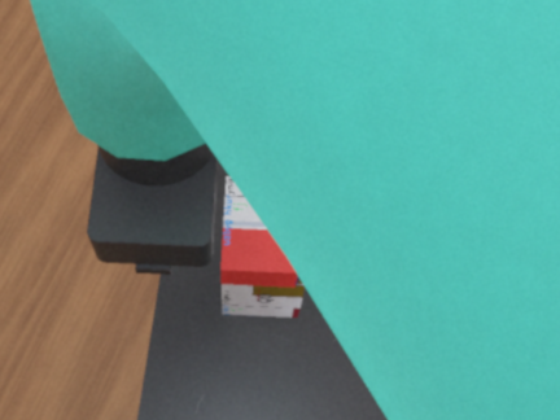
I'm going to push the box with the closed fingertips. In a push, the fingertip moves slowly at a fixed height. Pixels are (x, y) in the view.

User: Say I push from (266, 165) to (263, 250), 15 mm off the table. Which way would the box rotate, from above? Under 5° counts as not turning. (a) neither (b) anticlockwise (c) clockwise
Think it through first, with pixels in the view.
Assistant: In the view, it goes mostly down.
The center of mass is at (263, 250). Projected to the push's height, it's at (262, 264).
The push's line passes through the center of mass.
Pushing down, through the center of mass, slides it with almost no turn.
Answer: a
